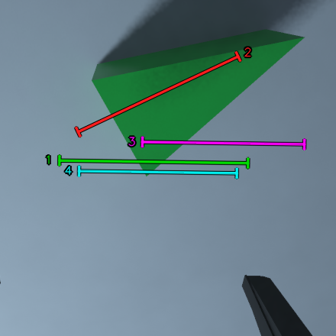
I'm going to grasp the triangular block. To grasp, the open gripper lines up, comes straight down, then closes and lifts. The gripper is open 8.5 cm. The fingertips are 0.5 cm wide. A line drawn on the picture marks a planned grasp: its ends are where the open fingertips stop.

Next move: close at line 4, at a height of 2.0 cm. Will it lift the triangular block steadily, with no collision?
No
